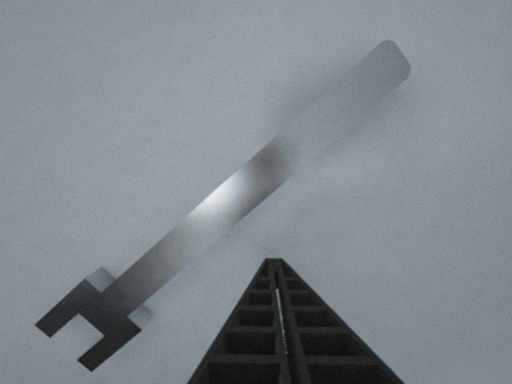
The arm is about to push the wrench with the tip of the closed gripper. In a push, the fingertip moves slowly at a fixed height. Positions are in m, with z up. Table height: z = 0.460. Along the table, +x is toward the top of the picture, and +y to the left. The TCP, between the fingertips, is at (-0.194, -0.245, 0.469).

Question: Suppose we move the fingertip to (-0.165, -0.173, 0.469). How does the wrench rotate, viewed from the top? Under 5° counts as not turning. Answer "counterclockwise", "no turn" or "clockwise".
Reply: no turn

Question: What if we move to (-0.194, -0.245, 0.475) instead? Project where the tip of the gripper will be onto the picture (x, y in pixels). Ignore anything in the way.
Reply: (274, 272)

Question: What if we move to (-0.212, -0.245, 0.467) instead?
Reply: (273, 290)

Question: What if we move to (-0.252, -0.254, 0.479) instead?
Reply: (288, 359)

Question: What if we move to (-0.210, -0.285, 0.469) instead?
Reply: (334, 289)
